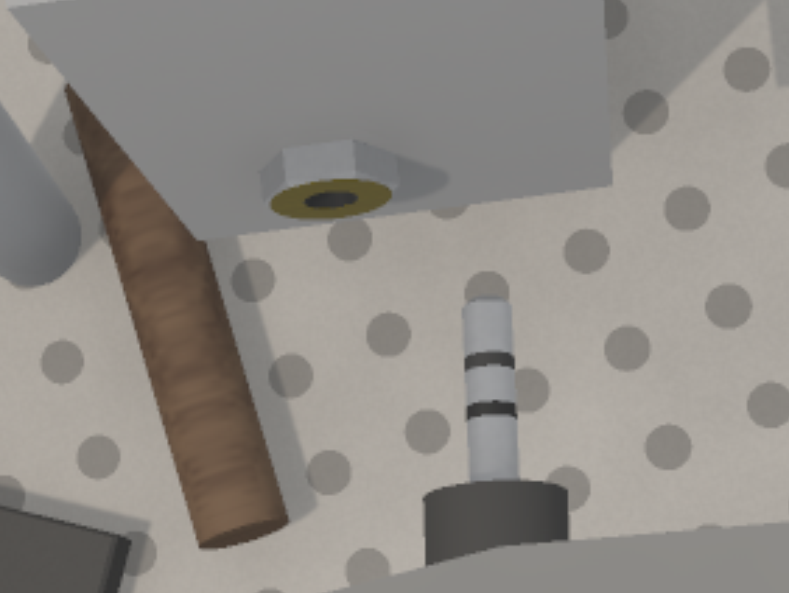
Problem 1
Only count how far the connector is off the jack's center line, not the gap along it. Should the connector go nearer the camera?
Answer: No

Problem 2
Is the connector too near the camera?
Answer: Yes

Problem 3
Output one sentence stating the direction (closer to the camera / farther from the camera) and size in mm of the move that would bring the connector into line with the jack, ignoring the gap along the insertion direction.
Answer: Move it 2.1 mm farther from the camera.

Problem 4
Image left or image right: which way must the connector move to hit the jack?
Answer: Image left

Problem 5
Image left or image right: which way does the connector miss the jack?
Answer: Image right

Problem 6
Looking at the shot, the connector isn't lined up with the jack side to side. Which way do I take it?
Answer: Left

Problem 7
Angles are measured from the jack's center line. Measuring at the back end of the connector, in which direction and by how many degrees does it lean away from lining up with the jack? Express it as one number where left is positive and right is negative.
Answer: +3.2°
